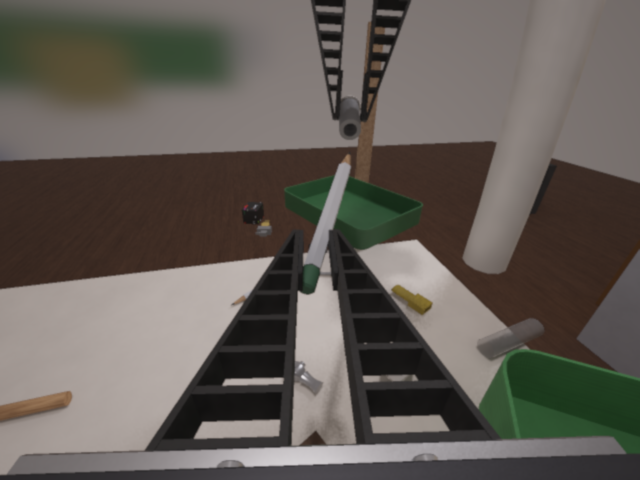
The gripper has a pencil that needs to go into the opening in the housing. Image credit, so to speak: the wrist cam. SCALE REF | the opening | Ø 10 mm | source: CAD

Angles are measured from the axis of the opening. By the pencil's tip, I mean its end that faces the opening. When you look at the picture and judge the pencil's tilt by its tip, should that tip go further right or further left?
The tip should go further left.

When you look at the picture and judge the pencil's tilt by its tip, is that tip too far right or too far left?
The tip is too far right.

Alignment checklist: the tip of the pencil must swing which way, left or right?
left

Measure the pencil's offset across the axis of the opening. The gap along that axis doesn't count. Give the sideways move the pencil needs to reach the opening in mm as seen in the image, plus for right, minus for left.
+1.1 mm

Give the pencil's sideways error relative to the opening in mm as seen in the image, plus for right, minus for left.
-1.1 mm

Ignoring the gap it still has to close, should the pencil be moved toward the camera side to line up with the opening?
Yes

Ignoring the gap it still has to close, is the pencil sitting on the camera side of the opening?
No

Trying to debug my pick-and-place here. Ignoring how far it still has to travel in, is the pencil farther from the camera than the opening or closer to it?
Farther

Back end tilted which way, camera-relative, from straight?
Toward the camera.
